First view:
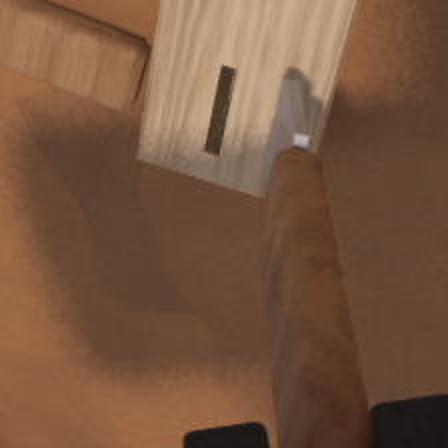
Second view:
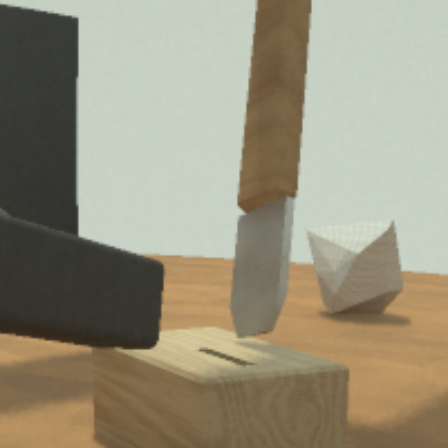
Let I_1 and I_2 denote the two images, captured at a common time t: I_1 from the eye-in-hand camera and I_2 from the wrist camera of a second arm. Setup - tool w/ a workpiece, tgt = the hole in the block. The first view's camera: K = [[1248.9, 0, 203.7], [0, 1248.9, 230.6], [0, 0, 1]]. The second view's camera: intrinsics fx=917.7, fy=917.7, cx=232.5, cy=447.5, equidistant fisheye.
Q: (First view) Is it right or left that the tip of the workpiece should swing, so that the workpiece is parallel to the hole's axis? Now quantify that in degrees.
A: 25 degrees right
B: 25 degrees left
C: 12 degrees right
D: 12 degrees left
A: C
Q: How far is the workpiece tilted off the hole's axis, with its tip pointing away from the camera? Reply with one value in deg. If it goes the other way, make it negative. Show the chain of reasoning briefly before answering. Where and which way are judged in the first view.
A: Tip at x=277, y=114
50 mm back along its center line: x=295, y=245
If it were straight, that would be at x=206, y=289
The difference has a component of 62.3 px towards the camera
At about 4.33 px/mm, that's 62.3 / 4.33 = 14.4 mm
Its tail end leans asin(14.4 / 50) = 17° that way, so its tip points away from the camera
Answer: 17
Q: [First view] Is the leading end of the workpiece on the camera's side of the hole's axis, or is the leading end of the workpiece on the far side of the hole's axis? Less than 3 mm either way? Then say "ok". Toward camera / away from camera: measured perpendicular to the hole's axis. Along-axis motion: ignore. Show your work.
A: The first view: tip at x=277, y=114, hole at x=220, y=111
The second view: tip at x=254, y=334, hole at x=224, y=356
Let g be the gap along the axis, d the offset away from the first view's camera, and s the offset to the right in the first view
s ≈ 10.5 mm
In the first view it looks -4.2 mm out along the axis: 0.64 g + 0.77 d - 0.03 s = -4.2
In the second view it looks 5.2 mm out along the axis: 0.98 g - 0.17 d + 0.07 s = 5.2
Solving: g = 3.2 mm, d = -7.7 mm
Answer: camera's side
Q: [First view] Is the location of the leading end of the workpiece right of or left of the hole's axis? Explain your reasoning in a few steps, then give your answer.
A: Tip at x=277, y=114, hole at x=220, y=111
Gap along the axis ≈ 3.2 mm
Pushed straight in, it lands at x=281, y=104
Its miss has a component of 53.3 px right
Scale that way ≈ 5.05 px/mm
Offset = 53.3 / 5.05 = 10.6 mm
Answer: right
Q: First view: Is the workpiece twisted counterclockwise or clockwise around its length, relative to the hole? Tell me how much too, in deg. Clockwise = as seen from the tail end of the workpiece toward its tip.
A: 0 degrees
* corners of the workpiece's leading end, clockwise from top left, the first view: x=282, y=81, x=288, y=82, x=272, y=146, x=266, y=145
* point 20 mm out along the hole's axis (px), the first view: x=191, y=173
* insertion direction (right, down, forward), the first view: [0.28, -0.65, 0.71]
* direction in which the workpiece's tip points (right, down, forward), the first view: [-0.01, -0.50, 0.87]
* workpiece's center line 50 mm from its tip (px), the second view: x=271, y=138
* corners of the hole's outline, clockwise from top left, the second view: x=194, y=349, x=206, y=348, x=256, y=364, x=243, y=365
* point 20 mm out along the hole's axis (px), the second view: x=224, y=267
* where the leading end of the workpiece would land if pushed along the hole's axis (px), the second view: x=254, y=348
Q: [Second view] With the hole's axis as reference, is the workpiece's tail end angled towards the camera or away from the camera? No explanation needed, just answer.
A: away
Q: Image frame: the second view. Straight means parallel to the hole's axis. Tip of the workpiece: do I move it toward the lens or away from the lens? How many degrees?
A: Away from the lens, 20°
